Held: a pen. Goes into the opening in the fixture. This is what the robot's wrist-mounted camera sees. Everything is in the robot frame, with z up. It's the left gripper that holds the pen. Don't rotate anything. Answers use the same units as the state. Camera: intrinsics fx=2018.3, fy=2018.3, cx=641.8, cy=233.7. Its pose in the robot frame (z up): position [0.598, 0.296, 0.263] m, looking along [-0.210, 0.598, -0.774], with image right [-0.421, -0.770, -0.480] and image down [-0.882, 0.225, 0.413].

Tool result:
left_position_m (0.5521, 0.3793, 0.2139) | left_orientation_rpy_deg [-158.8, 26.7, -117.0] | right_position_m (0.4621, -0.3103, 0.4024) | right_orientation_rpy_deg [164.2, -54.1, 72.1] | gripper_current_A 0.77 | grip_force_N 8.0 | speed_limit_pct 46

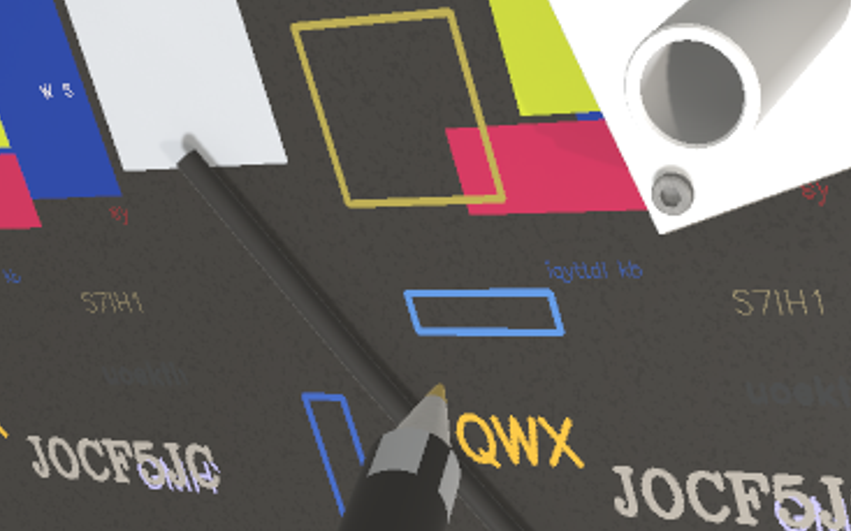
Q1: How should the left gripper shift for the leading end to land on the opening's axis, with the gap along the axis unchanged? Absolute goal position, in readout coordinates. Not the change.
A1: (0.5543, 0.3809, 0.2142)
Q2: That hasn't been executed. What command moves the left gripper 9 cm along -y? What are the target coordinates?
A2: (0.5521, 0.2893, 0.2139)
